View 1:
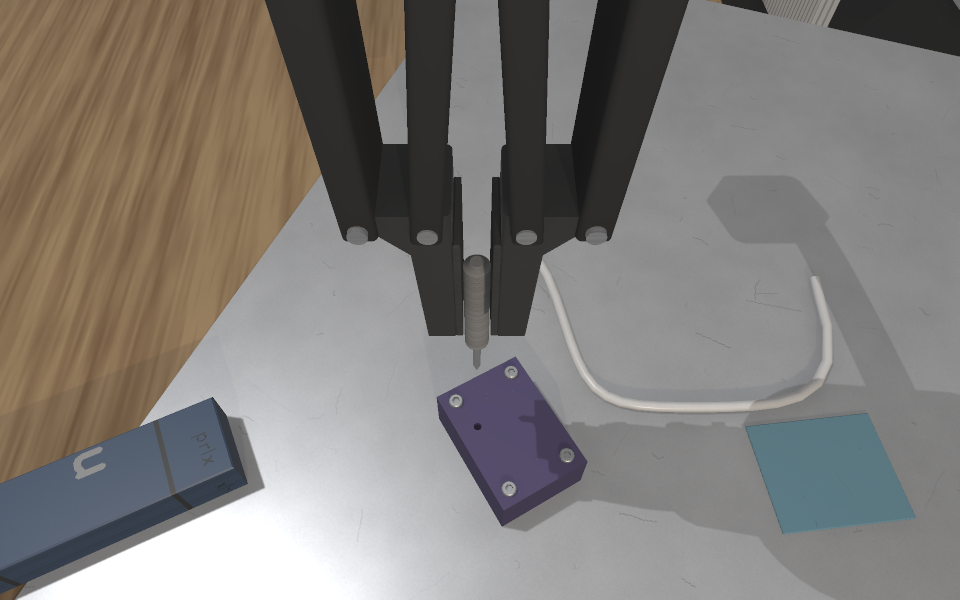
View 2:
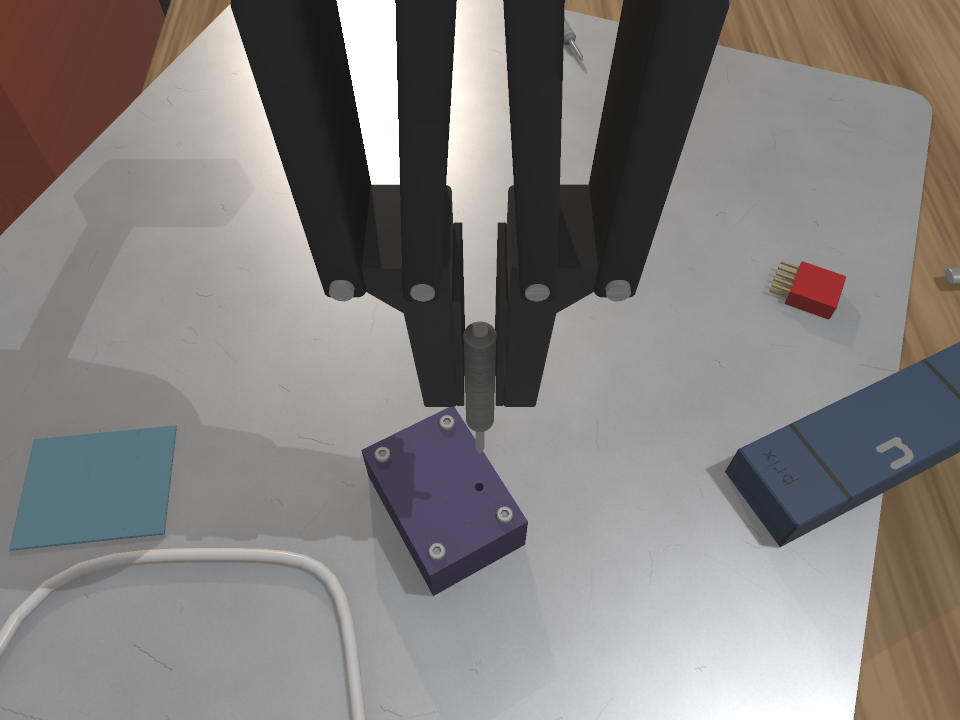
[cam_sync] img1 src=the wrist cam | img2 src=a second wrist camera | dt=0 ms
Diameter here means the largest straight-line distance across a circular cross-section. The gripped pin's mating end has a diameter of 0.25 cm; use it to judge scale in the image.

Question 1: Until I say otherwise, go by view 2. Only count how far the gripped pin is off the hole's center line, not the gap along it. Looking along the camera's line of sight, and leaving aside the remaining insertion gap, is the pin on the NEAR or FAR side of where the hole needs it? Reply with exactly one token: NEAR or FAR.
NEAR
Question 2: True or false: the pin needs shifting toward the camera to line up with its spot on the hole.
False
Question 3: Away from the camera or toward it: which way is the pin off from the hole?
toward
